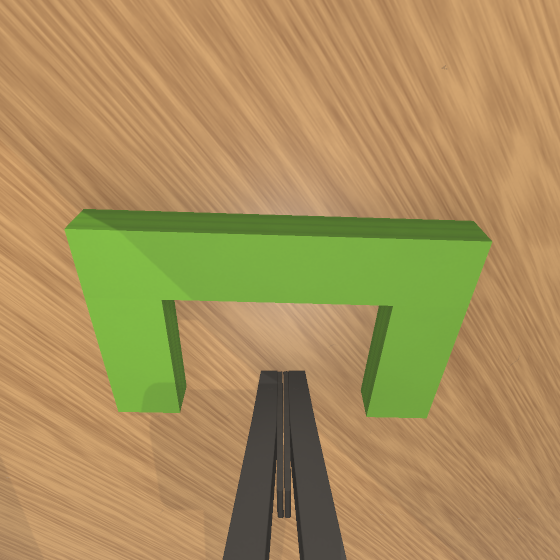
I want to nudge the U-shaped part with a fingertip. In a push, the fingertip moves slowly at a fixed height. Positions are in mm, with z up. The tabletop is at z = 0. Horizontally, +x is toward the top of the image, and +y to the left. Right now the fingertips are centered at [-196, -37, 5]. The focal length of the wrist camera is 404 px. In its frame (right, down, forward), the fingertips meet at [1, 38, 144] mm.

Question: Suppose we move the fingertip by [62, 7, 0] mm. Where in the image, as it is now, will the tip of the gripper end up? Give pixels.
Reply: [259, 229]

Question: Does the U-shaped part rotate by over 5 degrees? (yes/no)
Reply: no

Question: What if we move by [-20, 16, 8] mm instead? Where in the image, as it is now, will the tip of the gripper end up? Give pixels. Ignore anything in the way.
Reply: [240, 437]

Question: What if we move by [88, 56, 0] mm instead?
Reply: [46, 129]

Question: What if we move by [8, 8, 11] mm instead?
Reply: [259, 395]
